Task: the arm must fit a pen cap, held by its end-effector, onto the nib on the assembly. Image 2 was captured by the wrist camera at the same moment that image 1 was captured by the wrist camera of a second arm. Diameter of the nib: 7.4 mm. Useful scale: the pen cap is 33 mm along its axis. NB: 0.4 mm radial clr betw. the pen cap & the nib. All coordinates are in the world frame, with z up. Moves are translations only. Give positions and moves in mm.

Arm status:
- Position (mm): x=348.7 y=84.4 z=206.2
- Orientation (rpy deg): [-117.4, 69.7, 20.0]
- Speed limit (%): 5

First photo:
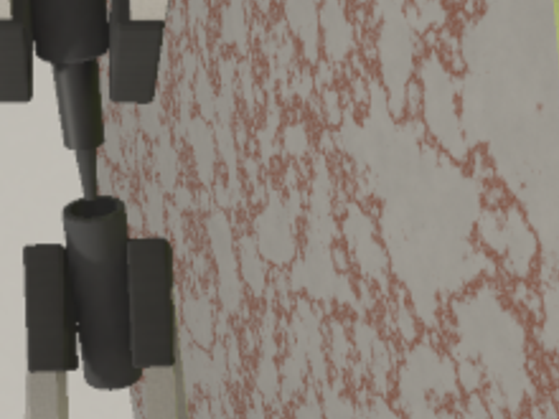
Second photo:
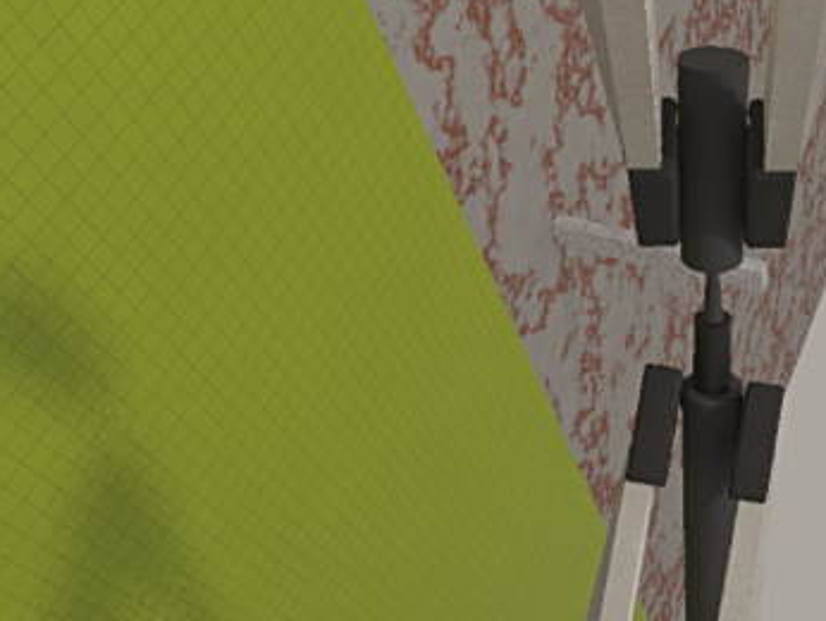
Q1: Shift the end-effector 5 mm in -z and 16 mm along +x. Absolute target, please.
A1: x=364.7 y=84.4 z=201.2
